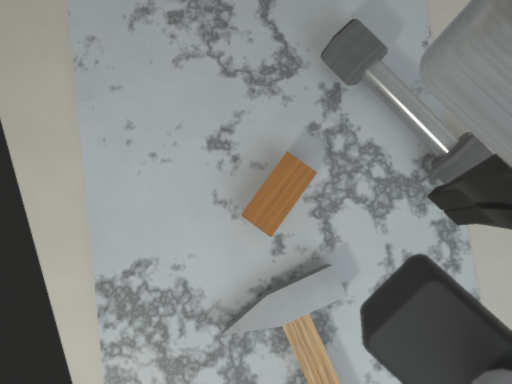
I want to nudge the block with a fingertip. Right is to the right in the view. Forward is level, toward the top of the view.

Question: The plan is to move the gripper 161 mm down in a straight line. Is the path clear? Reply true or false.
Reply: true
